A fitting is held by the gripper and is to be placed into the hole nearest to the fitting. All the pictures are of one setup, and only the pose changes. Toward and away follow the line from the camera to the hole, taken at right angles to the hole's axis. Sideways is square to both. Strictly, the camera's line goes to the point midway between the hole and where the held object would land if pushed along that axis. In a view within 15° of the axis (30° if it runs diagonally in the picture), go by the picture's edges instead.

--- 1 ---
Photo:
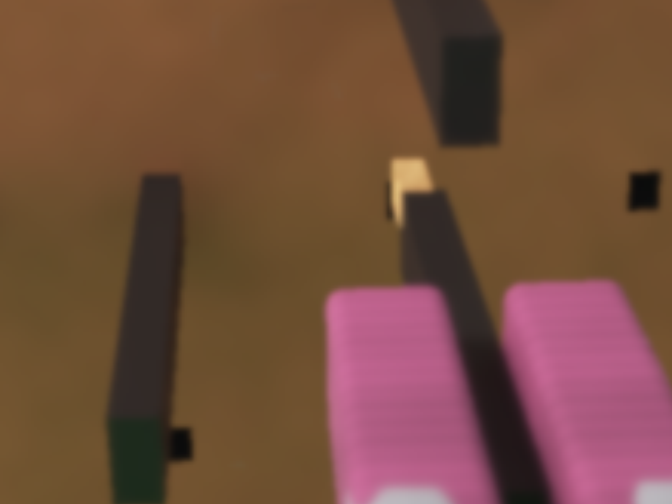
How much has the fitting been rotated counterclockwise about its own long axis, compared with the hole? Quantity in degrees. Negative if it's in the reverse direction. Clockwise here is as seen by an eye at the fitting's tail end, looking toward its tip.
0
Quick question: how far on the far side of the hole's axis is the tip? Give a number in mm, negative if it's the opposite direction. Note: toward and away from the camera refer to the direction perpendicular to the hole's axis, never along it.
-5
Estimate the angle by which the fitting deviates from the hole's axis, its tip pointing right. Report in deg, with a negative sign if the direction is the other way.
-1
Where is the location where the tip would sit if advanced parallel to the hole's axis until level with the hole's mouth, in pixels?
[401, 155]

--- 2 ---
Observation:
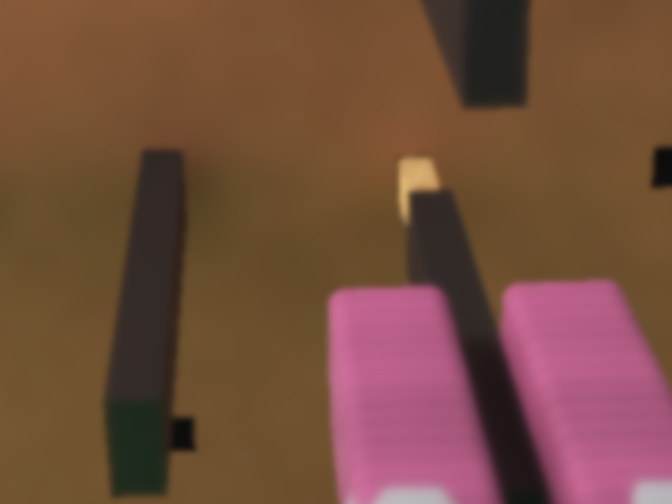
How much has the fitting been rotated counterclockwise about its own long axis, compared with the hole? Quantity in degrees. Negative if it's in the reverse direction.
0
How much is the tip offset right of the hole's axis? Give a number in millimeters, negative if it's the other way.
0
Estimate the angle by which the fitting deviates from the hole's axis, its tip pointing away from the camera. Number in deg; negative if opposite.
0
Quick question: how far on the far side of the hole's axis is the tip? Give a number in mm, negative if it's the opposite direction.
0
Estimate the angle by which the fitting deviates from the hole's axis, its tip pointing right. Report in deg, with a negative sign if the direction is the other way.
0
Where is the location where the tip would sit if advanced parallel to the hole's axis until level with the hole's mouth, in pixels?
[414, 176]

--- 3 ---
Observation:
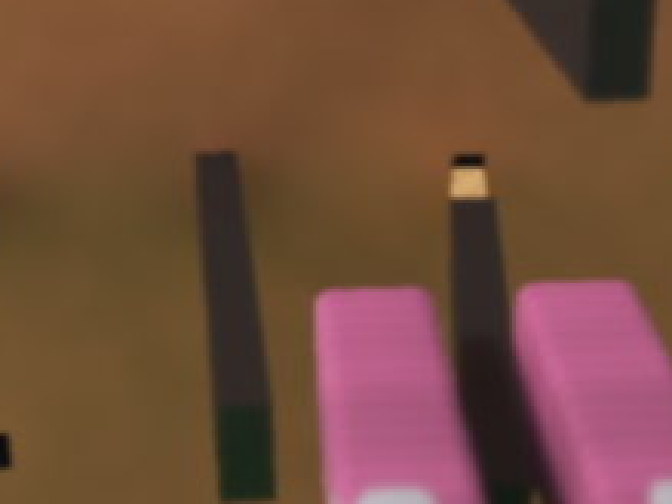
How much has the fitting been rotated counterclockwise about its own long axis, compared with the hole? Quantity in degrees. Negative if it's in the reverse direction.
0
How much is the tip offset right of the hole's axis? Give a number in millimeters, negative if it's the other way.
-1
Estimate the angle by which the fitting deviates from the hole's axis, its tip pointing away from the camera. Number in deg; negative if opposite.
5
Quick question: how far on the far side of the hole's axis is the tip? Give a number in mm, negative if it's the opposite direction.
1
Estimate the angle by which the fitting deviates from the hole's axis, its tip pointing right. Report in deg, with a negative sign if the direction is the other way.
7
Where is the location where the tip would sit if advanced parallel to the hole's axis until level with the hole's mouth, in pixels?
[466, 185]
